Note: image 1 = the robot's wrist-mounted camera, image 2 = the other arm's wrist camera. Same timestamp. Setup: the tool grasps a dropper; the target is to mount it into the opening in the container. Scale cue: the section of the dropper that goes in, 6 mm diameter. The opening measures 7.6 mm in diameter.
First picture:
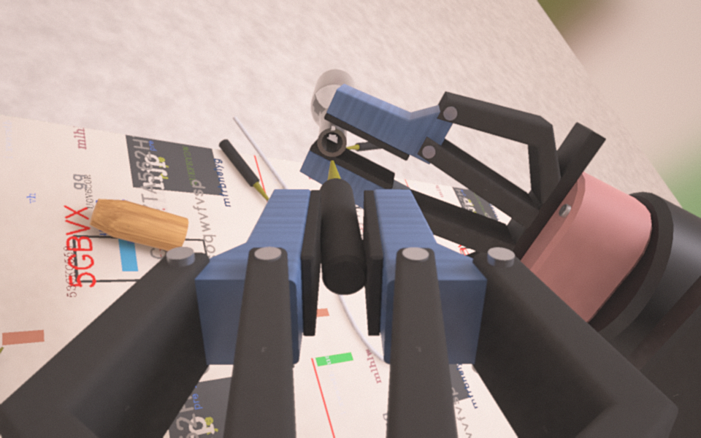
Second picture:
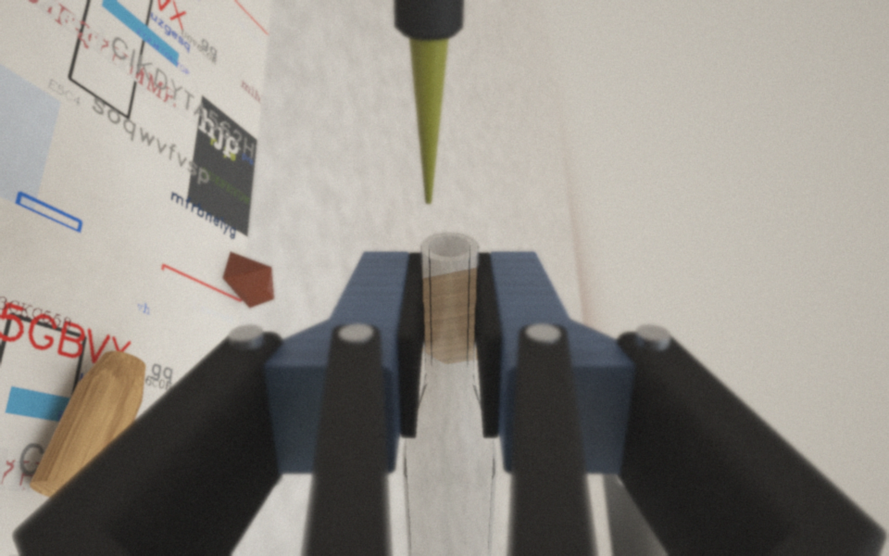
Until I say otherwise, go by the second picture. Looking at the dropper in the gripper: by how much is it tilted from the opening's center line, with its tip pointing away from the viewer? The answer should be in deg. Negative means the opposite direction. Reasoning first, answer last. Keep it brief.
If it were straight, the dropper would be seen about 64° from end-on
It's seen about 60° from end-on
Its rear end leans 64 - 60 = 4° toward the viewer, so its tip points away from the viewer
So: 4
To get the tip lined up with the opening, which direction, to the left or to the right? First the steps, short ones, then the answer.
Tip at x=428, y=202, opening at x=449, y=246
Gap along the axis ≈ 9.7 mm
Pushed straight in, it lands at x=429, y=251
Its miss has a component of 20.2 px to the left
Scale that way ≈ 5.52 px/mm
Offset = 20.2 / 5.52 = 3.7 mm
So: Right
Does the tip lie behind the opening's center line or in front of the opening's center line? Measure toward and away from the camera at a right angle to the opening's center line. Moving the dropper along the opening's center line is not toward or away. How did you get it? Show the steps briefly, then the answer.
The second picture: tip at x=428, y=202, opening at x=449, y=246
The first picture: tip at x=332, y=162, opening at x=332, y=142
Let g be the gap along the axis, d the offset away from the second picture's camera, and s the offset to the right in the second picture
s ≈ -3.7 mm
In the second picture it looks 7.4 mm out along the axis: 0.86 g + 0.51 d + 0.01 s = 7.4
In the first picture it looks 0.5 mm across the axis (right is positive): -0.94 d + 0.34 s = 0.5
Solving: g = 9.8 mm, d = -1.9 mm
So: In front
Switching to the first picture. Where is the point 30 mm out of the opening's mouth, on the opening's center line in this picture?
x=330, y=170
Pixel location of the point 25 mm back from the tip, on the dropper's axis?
x=335, y=189
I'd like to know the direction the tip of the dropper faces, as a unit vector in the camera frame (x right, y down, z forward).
[-0.08, -0.43, 0.90]
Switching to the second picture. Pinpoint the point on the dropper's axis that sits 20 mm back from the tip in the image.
x=428, y=87
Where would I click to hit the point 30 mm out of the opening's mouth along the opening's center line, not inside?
x=449, y=80
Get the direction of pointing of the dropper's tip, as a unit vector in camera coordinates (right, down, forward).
[-0.02, 0.80, 0.60]
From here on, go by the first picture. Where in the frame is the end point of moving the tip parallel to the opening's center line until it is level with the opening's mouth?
x=332, y=153
